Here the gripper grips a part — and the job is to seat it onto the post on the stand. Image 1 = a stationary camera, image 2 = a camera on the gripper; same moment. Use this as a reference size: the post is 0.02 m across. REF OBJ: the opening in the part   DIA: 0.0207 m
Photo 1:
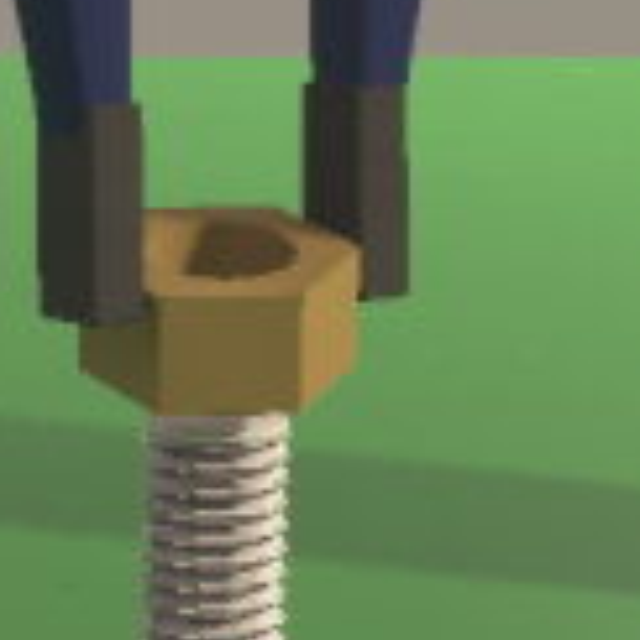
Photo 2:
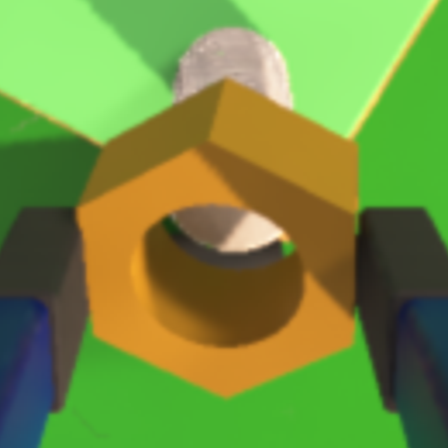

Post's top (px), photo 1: (217, 416)
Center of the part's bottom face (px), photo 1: (217, 368)
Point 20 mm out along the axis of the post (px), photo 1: (221, 269)
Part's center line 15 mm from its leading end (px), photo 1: (219, 264)
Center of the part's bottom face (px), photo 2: (234, 204)
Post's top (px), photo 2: (233, 187)
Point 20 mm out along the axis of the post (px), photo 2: (234, 247)
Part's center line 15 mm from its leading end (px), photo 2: (219, 269)
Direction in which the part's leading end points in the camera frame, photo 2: [0.12, -0.48, 0.87]
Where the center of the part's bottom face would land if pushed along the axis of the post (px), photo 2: (233, 186)
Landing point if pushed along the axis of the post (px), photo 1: (216, 416)

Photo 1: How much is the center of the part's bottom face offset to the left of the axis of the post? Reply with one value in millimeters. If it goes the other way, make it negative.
0

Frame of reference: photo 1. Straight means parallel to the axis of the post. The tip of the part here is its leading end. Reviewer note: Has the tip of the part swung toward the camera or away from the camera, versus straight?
The tip has swung 12° away from the camera.

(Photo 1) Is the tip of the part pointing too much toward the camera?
No

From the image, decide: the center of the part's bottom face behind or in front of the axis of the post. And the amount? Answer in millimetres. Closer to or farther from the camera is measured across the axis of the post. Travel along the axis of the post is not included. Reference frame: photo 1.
0 mm

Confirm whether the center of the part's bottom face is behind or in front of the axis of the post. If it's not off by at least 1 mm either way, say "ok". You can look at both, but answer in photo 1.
ok

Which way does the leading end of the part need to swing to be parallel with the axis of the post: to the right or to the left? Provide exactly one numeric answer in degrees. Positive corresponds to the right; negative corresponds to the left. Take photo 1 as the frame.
0
